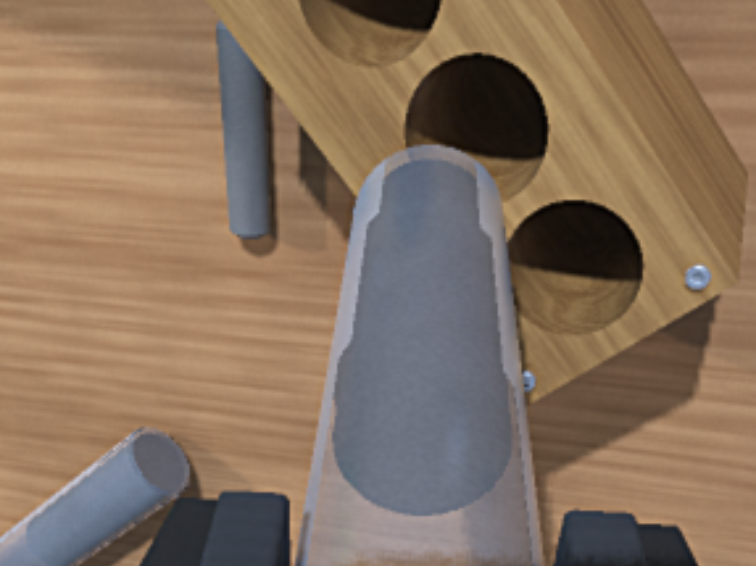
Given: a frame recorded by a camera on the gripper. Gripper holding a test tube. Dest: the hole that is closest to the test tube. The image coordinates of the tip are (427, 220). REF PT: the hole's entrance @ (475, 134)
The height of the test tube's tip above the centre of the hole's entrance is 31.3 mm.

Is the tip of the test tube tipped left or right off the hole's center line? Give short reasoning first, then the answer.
Tip at (427, 220)
50 mm back along its center line: (424, 358)
If it were straight, that would be at (337, 342)
The difference has a component of 84.6 px right
At about 6.85 px/mm, that's 84.6 / 6.85 = 12.4 mm
Its rear end leans asin(12.4 / 50) = 14° that way, so its tip points left
Final answer: Left
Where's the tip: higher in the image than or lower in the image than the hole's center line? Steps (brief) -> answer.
Tip at (427, 220), hole at (475, 134)
Gap along the axis ≈ 31.3 mm
Pushed straight in, it lands at (468, 165)
Its miss has a component of 32.4 px down in the image
Scale that way ≈ 5.3 px/mm
Offset = 32.4 / 5.3 = 6.1 mm
Final answer: Lower
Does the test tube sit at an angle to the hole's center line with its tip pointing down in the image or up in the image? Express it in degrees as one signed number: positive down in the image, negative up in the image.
-1
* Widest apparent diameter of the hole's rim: 155 px
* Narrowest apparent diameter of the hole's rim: 144 px
